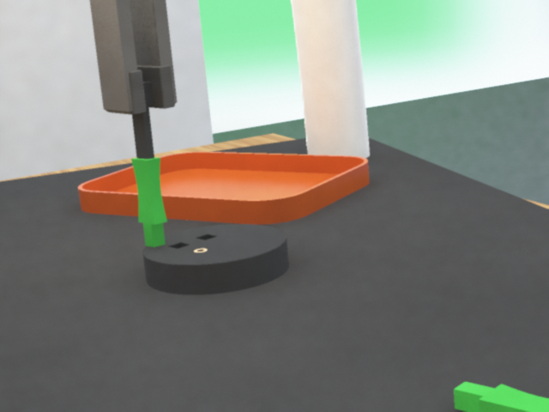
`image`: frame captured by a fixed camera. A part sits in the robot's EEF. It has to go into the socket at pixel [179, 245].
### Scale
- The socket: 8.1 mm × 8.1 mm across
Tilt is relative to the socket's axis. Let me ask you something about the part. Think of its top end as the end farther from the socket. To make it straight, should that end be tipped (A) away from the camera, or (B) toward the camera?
B

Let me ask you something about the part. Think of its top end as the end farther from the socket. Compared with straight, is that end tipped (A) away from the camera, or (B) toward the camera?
A

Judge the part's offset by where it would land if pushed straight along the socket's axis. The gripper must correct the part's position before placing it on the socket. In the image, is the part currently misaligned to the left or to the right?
To the left

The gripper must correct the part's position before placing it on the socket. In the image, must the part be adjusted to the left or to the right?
To the right
